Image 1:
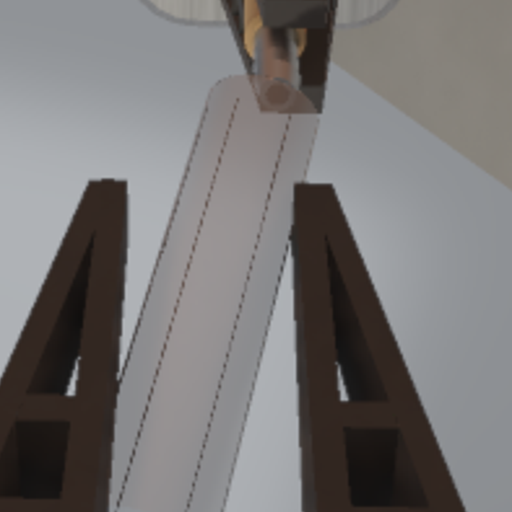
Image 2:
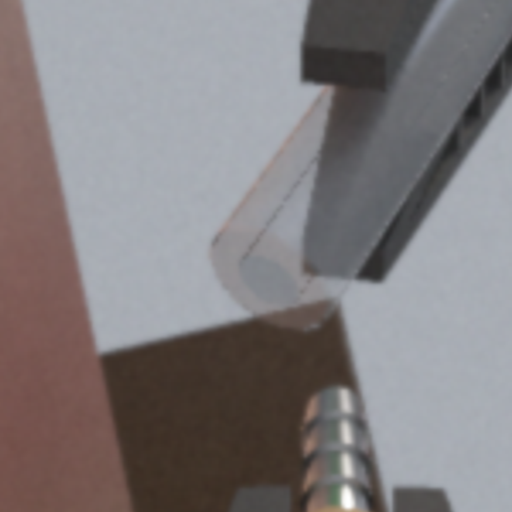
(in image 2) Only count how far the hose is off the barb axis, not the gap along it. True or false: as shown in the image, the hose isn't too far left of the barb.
False
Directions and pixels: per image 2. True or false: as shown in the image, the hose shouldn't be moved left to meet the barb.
True
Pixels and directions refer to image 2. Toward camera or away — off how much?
1.6 mm toward the camera.
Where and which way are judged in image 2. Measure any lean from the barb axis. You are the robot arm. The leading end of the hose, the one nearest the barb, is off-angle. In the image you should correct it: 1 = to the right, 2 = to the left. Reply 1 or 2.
1
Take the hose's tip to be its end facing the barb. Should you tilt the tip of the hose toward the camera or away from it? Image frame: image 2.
toward
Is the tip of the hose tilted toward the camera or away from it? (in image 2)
away
